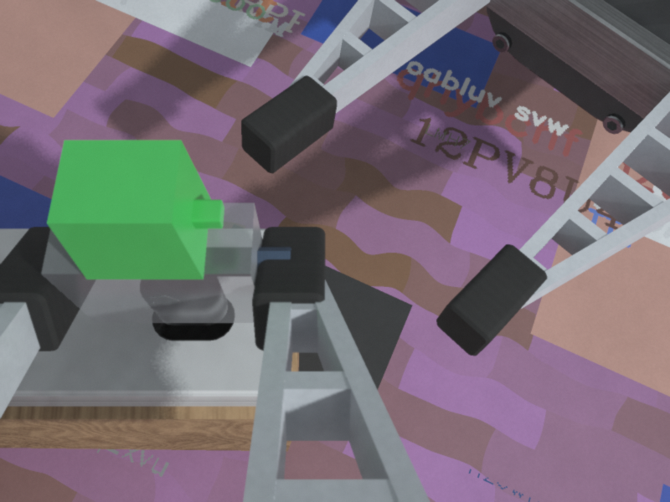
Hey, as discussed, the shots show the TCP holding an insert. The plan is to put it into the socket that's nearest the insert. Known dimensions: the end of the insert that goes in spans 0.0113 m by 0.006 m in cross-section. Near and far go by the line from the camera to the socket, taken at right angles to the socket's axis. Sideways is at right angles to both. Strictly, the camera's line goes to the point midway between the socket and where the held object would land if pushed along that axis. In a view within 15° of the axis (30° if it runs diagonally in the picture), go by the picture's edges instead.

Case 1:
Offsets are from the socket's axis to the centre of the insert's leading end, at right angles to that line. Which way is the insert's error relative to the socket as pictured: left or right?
Right
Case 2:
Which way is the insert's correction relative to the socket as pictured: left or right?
Left
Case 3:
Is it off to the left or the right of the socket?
right
